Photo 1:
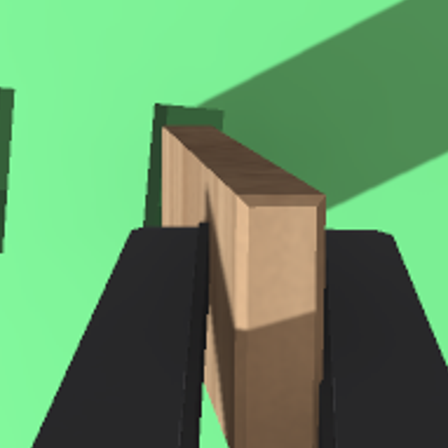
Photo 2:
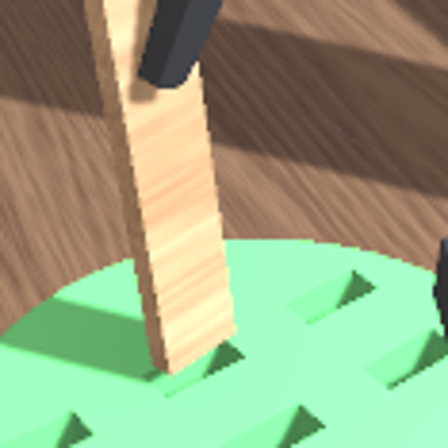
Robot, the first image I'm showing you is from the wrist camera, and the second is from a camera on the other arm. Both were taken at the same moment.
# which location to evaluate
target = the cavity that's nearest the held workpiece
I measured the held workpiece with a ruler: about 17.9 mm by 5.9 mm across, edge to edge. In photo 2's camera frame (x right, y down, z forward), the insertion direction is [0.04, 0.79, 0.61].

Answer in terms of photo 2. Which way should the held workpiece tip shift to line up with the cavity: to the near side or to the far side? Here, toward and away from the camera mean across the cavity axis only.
near side
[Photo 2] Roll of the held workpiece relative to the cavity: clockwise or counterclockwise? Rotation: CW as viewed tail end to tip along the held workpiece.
counterclockwise
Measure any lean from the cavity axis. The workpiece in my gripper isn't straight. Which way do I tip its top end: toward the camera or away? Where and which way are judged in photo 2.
Toward the camera.
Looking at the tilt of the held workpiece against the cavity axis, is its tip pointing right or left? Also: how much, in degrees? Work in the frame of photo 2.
7 degrees right
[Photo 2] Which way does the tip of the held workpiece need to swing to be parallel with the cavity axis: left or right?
left
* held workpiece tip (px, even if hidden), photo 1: [186, 199]
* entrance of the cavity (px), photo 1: [181, 189]
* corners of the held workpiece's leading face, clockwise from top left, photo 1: [167, 131], [205, 131], [204, 266], [167, 266]
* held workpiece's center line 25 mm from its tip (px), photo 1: [203, 223]
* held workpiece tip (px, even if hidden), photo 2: [194, 351]
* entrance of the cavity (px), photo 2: [194, 366]
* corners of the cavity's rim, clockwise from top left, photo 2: [141, 375], [221, 335], [246, 357], [166, 398]
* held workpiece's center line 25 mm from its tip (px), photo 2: [178, 251]
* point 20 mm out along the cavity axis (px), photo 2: [194, 289]
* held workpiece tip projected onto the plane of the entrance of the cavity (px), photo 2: [194, 363]
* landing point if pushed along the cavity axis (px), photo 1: [187, 195]
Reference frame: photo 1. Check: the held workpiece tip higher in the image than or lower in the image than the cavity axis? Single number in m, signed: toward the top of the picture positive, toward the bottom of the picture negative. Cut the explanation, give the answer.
-0.0007
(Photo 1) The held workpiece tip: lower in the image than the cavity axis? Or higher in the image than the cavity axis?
lower
